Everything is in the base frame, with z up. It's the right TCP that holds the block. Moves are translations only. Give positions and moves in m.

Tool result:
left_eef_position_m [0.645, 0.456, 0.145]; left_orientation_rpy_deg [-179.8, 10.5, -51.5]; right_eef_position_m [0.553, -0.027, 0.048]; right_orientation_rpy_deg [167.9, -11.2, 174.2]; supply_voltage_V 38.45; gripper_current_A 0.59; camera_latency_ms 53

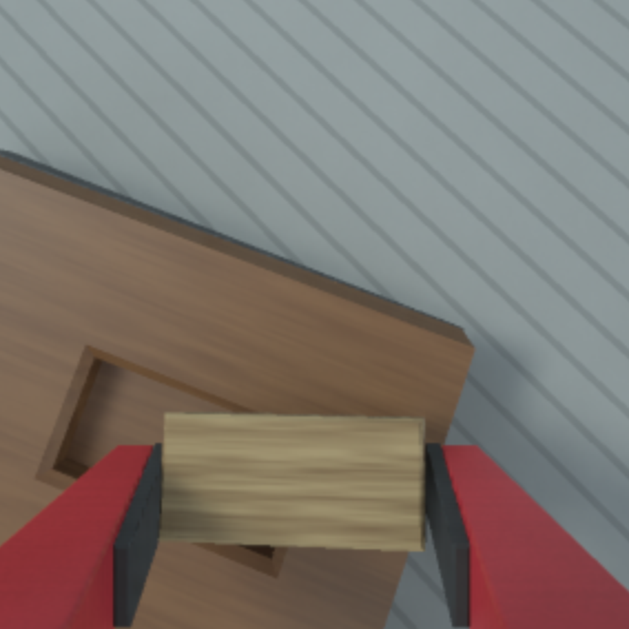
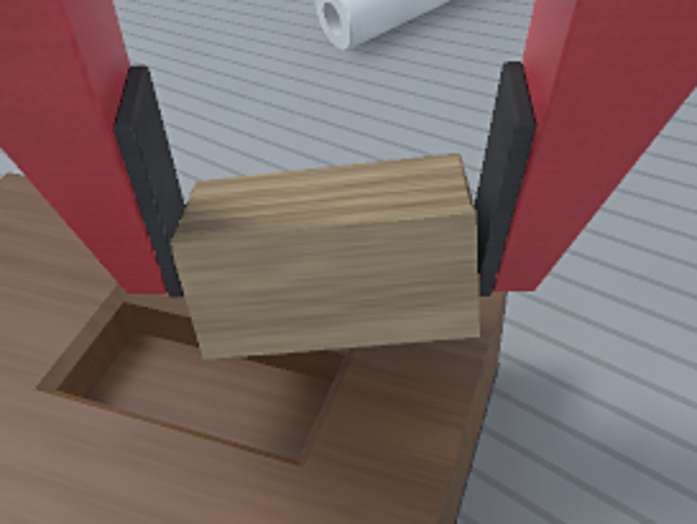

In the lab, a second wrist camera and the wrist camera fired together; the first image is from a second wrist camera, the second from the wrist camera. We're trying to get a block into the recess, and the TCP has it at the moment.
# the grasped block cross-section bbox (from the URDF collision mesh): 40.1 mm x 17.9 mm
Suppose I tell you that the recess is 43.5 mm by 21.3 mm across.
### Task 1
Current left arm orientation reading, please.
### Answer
[-179.8, 10.5, -51.5]
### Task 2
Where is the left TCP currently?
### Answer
[0.645, 0.456, 0.145]
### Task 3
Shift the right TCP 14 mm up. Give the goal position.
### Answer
[0.553, -0.027, 0.062]
